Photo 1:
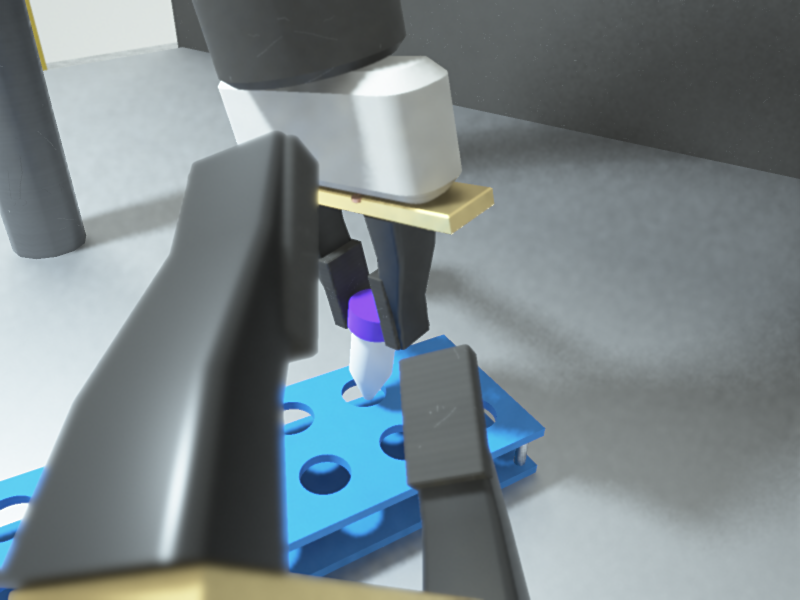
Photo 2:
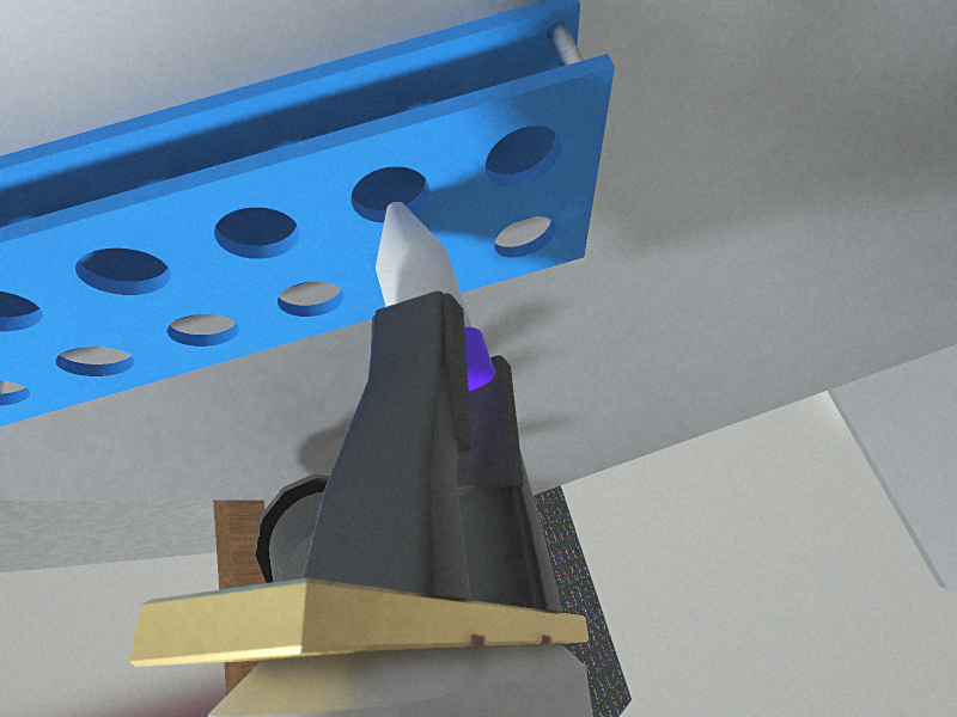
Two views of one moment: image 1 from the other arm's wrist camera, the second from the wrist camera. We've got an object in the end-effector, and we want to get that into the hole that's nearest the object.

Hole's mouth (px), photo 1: x=363, y=391
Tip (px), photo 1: x=368, y=396
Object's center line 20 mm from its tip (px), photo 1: x=371, y=361
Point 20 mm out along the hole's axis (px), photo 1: x=363, y=355
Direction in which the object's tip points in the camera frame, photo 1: [-0.10, 0.80, 0.59]
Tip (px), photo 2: x=395, y=207
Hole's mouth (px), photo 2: x=391, y=196
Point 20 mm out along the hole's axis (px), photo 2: x=408, y=262
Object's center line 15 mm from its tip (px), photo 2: x=410, y=257
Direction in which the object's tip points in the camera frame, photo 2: [-0.29, -0.91, 0.31]
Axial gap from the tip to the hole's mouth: 0 mm
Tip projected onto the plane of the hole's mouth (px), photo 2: x=395, y=206
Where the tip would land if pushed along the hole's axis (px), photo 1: x=368, y=396
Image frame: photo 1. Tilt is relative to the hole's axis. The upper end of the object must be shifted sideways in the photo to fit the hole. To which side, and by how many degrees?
Left, 4°
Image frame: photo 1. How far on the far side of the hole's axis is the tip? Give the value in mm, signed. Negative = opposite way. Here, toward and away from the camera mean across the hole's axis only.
-3
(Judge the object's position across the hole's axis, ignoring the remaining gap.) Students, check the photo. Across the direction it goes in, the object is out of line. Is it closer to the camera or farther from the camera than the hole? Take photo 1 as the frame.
Closer
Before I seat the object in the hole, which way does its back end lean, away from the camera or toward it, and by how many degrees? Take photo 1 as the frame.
Toward the camera, by 4 degrees.
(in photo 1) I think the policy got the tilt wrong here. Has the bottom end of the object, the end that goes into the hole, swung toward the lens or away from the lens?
away
